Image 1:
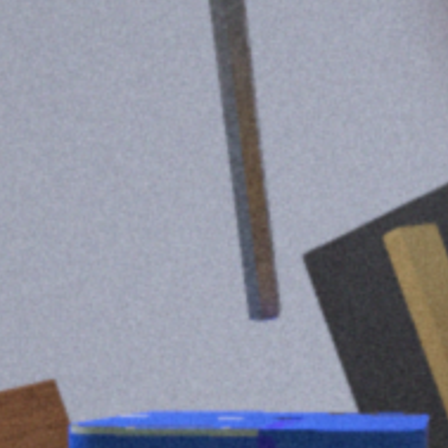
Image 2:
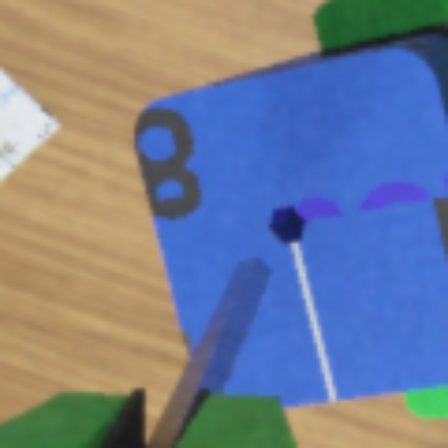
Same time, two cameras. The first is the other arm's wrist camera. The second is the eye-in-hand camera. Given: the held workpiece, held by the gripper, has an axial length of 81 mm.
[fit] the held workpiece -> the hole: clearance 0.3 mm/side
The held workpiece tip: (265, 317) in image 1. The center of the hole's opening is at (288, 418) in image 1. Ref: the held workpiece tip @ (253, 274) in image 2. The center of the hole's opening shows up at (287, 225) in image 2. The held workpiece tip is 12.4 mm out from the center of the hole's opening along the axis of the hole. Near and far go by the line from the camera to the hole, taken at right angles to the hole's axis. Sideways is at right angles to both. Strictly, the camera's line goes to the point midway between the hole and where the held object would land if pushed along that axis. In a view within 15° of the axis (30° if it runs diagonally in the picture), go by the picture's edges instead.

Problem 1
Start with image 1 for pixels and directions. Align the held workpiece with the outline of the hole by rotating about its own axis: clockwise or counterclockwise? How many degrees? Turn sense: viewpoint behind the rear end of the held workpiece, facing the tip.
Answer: counterclockwise, 1 deg
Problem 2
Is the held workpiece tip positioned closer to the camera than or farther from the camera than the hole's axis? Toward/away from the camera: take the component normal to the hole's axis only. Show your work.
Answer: Image 1: tip at (265, 317), hole at (288, 418)
Image 2: tip at (253, 274), hole at (287, 225)
Let g be the gap along the axis, d the offset away from image 1's camera, and s the offset to the right in image 1
s ≈ -2.9 mm
In image 1 it looks 12.3 mm out along the axis: 1.0 g + 0.05 d = 12.3
In image 2 it looks 5.6 mm out along the axis: 0.48 g + 0.87 d - 0.1 s = 5.6
Solving: g = 12.3 mm, d = -0.7 mm
Final answer: closer
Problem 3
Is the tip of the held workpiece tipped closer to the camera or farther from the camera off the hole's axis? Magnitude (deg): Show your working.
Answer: If it were straight, the held workpiece would be seen about 92° from end-on
It's seen about 74° from end-on
Its rear end leans 92 - 74 = 18° closer to the camera, so its tip points farther from the camera
Final answer: farther, 18 deg
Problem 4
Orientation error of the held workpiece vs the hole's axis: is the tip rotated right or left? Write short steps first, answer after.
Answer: Tip at (265, 317)
30 mm back along its center line: (234, 62)
If it were straight, that would be at (268, 71)
The difference has a component of 31.9 px left
At about 8.65 px/mm, that's 31.9 / 8.65 = 3.7 mm
Its rear end leans asin(3.7 / 30) = 7° that way, so its tip points right
Final answer: right
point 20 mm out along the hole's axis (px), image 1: (290, 255)
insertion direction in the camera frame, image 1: [-0.01, 1.00, 0.00]
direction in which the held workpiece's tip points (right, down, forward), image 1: [0.06, 0.94, 0.33]
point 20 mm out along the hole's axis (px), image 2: (202, 268)
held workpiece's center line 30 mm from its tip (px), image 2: (213, 360)
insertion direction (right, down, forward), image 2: [0.34, -0.17, 0.93]
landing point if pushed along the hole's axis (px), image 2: (302, 247)
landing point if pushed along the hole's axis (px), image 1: (264, 418)
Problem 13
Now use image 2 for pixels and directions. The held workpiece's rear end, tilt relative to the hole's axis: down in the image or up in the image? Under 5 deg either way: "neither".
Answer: down
